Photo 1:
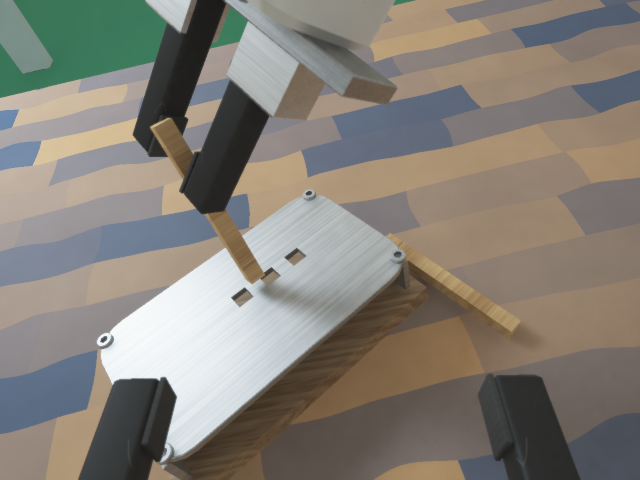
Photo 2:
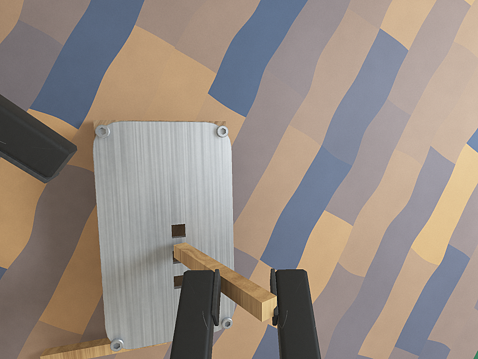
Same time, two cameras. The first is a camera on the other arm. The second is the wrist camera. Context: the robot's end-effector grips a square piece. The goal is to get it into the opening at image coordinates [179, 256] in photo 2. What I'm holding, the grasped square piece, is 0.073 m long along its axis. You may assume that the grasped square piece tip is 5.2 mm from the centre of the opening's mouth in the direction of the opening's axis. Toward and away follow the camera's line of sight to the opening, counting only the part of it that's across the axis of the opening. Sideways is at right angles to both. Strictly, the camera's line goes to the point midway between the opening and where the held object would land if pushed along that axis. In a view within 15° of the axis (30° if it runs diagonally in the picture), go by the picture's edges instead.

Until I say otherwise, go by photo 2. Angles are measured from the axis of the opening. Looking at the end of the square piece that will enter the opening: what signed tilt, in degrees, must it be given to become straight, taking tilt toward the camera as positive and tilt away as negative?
-5°
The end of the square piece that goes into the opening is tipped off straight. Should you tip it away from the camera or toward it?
away
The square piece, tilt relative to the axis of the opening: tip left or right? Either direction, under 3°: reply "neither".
left
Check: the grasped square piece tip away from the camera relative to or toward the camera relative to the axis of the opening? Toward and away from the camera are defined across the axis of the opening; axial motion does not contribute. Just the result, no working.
toward
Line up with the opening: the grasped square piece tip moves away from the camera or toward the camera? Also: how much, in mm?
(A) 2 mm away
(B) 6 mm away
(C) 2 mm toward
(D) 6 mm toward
B
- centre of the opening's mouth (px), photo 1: (269, 276)
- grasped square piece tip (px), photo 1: (255, 277)
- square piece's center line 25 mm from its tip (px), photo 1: (227, 231)
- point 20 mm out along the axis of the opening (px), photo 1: (255, 247)
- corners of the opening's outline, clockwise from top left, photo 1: (257, 276), (271, 266), (281, 275), (267, 286)
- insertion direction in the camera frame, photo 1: [0.20, 0.66, 0.72]
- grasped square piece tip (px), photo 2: (179, 249)
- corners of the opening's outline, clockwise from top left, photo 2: (172, 251), (186, 249), (186, 262), (173, 264)
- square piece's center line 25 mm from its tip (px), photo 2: (202, 264)
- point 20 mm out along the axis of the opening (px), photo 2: (183, 270)
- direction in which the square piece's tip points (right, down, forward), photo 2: [-0.60, -0.09, 0.79]
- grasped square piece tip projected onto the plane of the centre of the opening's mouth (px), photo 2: (179, 246)
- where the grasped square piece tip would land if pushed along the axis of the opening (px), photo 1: (259, 284)
